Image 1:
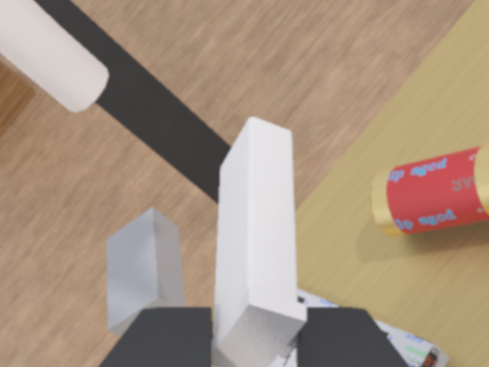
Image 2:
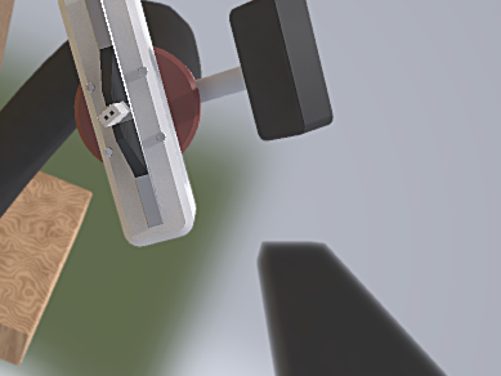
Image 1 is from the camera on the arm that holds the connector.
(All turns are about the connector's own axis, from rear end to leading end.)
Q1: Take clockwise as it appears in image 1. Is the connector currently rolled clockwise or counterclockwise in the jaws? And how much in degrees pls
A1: 25° clockwise
